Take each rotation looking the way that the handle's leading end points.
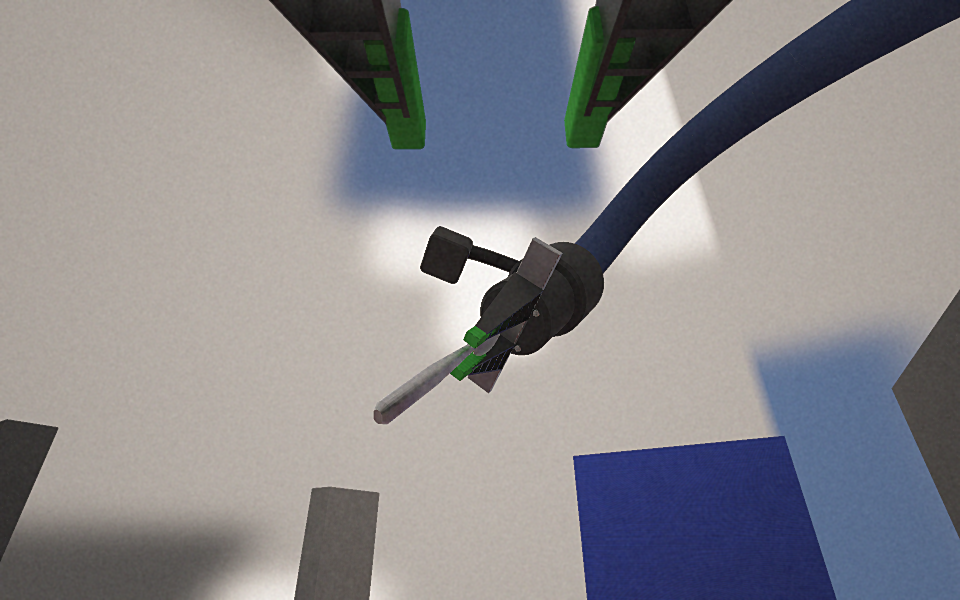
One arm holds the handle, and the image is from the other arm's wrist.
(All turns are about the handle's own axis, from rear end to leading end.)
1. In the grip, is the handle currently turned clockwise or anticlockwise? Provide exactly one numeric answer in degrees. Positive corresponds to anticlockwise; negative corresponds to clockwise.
-19.1

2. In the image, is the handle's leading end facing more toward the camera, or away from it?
Toward
